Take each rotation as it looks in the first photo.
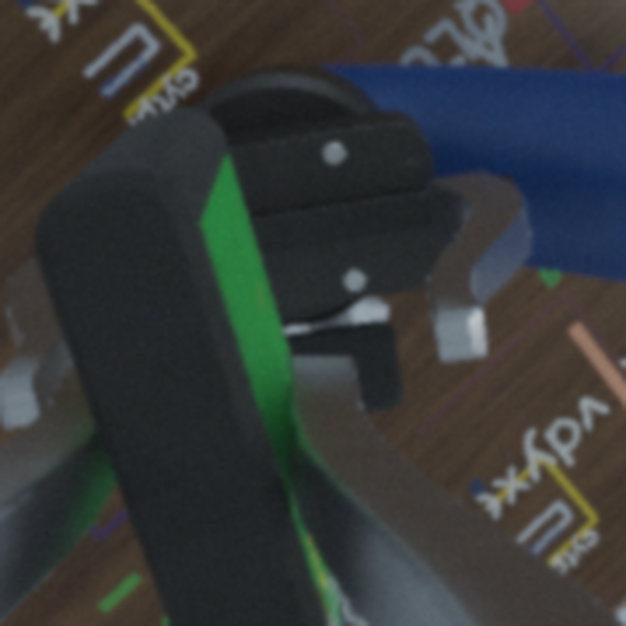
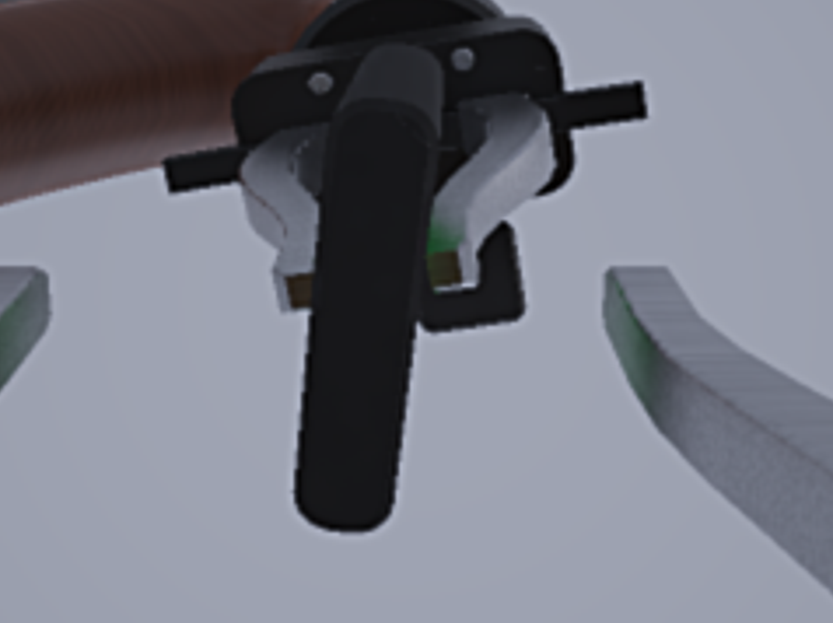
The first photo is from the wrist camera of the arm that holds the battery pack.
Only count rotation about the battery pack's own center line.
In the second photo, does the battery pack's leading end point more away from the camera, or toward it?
Toward
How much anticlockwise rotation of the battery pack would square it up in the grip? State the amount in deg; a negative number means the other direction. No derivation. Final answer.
-16
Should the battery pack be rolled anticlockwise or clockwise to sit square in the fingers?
Clockwise
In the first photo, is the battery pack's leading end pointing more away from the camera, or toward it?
Away
